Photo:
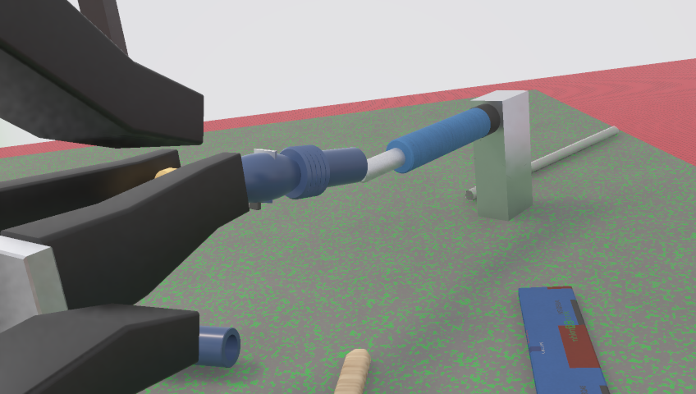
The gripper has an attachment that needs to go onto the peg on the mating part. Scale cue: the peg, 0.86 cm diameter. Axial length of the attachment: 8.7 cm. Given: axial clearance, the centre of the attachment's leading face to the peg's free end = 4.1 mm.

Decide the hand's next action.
Tilt the attachment's rear end 10° down in the image and 4° away from the camera, pivoting on its leading end. Shift the attachment 0.0040 m down in the image and 0.0035 m away from the camera. Then push it straight on.
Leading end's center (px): (354, 164)
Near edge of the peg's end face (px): (365, 171)
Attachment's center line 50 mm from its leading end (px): (258, 177)
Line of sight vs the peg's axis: 45°
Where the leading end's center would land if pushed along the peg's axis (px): (361, 162)
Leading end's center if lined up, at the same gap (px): (353, 176)
